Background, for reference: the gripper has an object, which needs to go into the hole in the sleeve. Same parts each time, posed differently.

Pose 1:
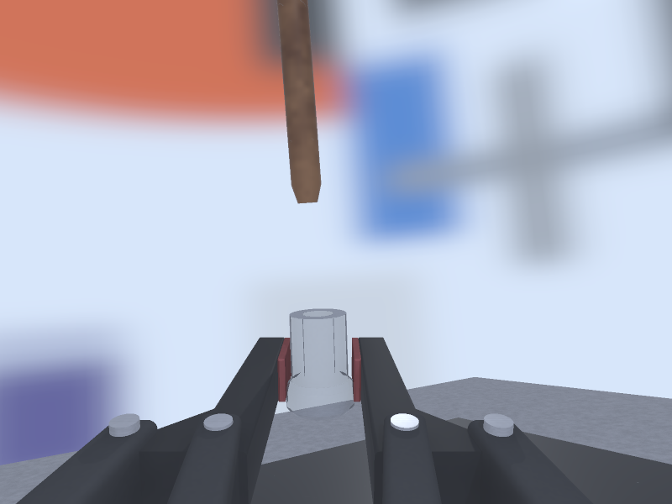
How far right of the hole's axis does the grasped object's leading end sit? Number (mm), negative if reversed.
-1.6
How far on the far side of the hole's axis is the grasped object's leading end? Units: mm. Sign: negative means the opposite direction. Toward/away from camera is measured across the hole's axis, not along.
0.0
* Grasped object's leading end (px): (307, 202)
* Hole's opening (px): (317, 313)
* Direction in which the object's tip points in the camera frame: [0.07, 0.99, 0.09]

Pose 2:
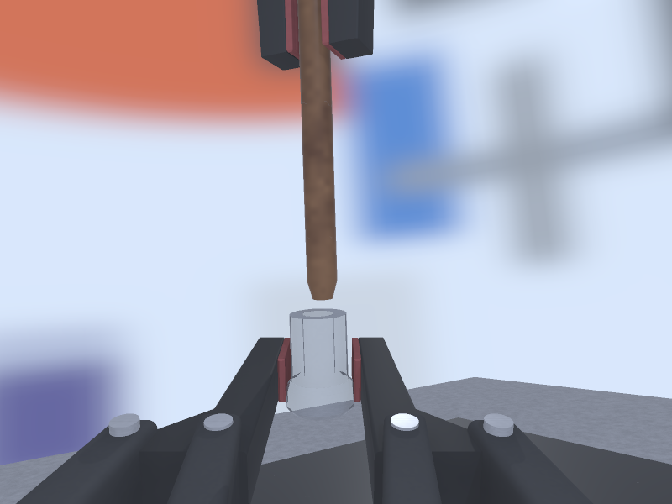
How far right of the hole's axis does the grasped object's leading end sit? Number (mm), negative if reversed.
1.3
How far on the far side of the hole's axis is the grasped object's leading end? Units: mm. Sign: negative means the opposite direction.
-3.3
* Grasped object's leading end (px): (322, 298)
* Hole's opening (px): (317, 313)
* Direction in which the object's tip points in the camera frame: [0.03, 1.00, 0.06]

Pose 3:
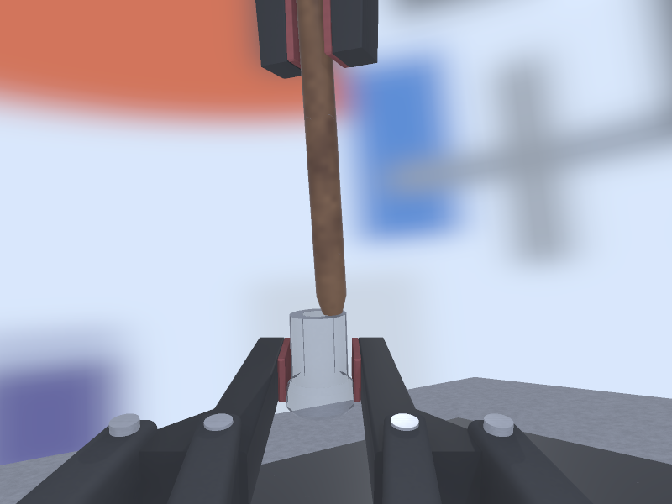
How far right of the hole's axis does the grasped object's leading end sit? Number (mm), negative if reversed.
3.6
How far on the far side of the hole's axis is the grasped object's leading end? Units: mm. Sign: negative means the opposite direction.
-3.0
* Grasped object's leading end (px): (332, 312)
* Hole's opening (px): (317, 313)
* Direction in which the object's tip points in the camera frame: [0.06, 0.99, 0.14]

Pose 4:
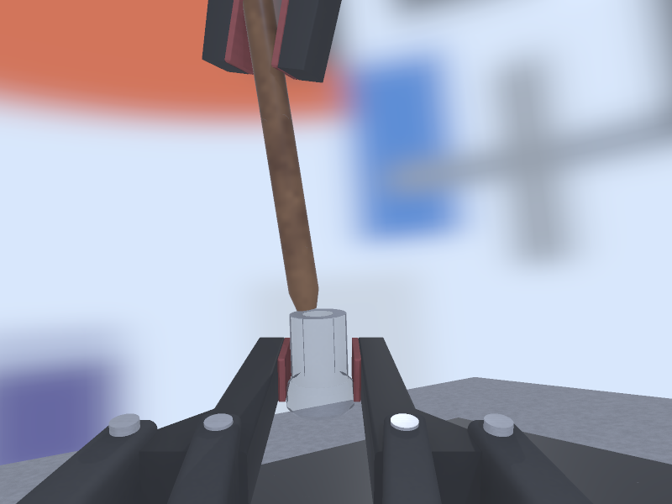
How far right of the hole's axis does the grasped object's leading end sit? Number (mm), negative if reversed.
-2.7
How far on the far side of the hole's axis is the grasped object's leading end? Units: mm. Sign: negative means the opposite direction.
-3.0
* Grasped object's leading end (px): (306, 309)
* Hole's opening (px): (317, 313)
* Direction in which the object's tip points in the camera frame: [0.16, 0.99, 0.03]

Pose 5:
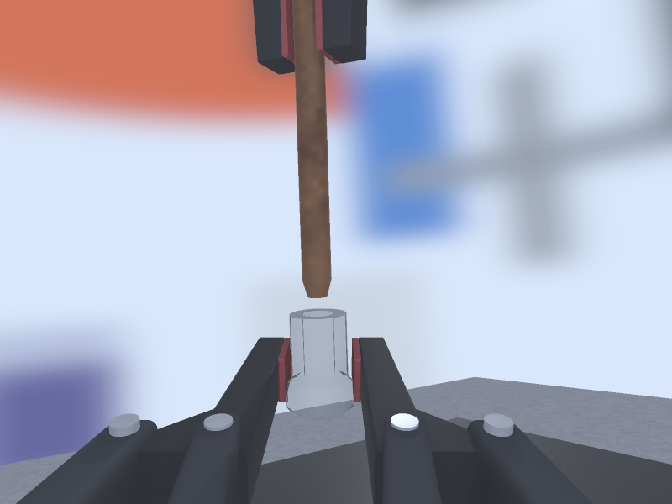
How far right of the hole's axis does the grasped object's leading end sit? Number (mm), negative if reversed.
0.0
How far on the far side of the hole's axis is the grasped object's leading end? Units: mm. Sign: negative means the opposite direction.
0.0
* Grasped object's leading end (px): (317, 296)
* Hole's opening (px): (317, 313)
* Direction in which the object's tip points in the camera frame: [0.03, 1.00, 0.06]

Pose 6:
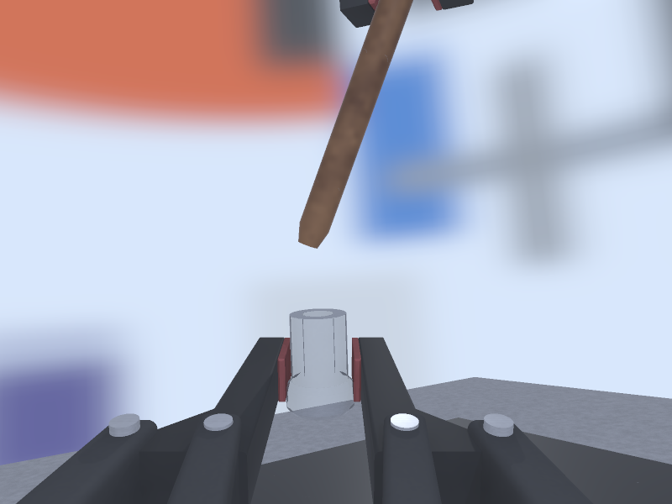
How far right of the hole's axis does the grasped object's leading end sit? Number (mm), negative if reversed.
-1.9
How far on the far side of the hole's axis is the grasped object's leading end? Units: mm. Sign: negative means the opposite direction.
-4.0
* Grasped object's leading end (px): (307, 244)
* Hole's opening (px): (317, 313)
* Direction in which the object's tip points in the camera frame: [-0.34, 0.94, 0.09]

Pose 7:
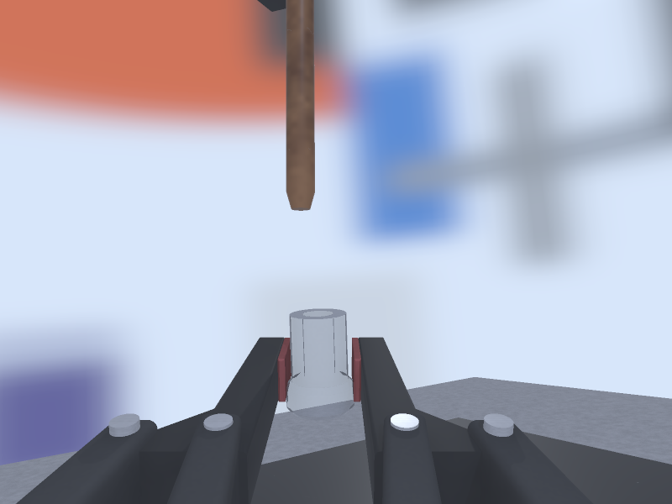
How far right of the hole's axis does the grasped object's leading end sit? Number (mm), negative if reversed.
-3.4
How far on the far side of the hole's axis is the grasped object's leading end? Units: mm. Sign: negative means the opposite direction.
4.3
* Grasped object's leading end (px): (300, 209)
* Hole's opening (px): (317, 313)
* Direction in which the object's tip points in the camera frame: [0.01, 1.00, -0.07]

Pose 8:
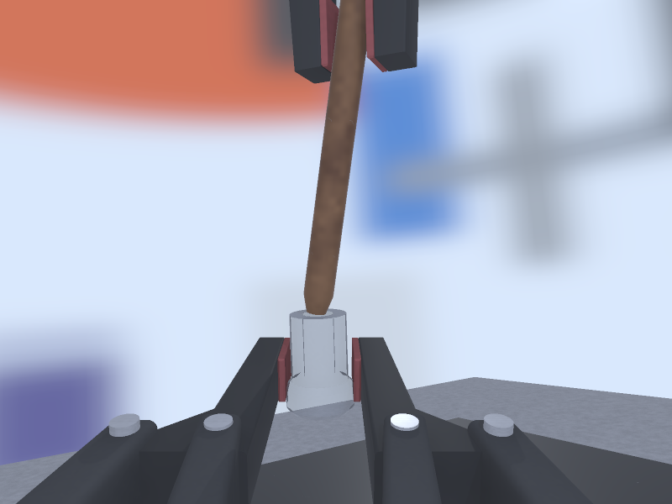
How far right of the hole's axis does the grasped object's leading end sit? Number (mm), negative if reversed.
-0.4
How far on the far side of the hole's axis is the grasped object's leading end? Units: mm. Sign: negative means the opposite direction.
-1.2
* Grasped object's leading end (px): (316, 312)
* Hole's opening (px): (317, 313)
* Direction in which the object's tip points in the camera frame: [-0.13, 0.98, 0.14]
